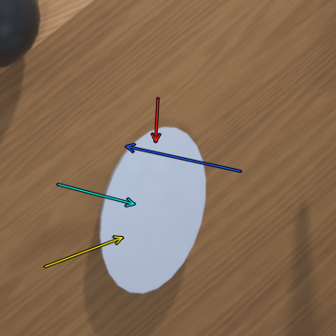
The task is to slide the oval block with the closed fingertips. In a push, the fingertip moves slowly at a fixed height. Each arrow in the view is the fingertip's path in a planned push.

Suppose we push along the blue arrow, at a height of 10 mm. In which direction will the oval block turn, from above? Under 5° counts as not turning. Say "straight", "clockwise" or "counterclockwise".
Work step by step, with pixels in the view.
The push goes from (240, 171) to (126, 146).
In the view, it goes mostly left.
The center of mass is at (150, 207).
The push's line passes above the center of mass.
Pushing left, above the center of mass, turns it counterclockwise.
Answer: counterclockwise
